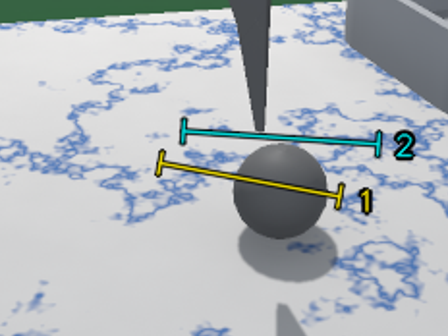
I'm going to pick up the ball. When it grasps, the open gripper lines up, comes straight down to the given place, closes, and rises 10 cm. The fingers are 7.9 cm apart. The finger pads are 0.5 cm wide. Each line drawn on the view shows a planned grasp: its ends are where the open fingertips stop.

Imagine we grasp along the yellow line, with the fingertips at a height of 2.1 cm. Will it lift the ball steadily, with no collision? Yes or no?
Yes
